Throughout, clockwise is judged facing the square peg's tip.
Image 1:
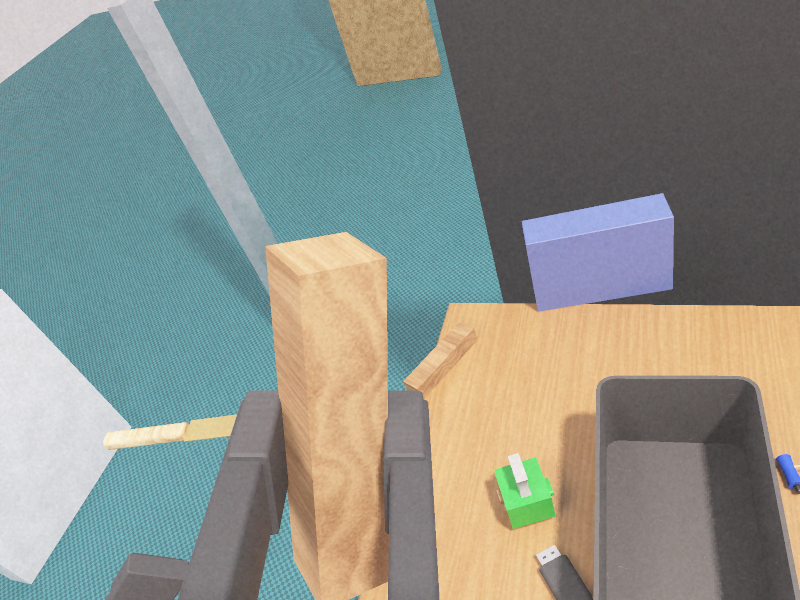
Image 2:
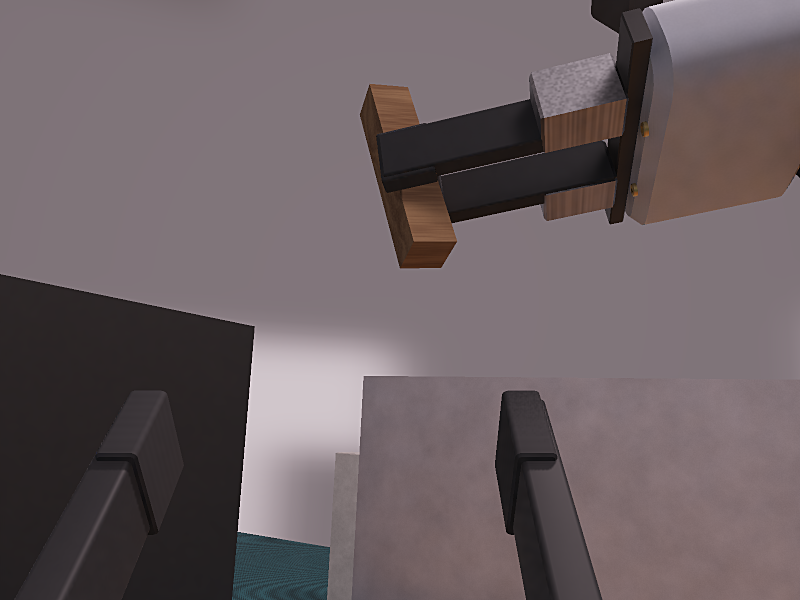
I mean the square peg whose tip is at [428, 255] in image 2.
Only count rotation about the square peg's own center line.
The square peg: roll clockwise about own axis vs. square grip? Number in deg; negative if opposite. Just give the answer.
30
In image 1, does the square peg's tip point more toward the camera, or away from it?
Away
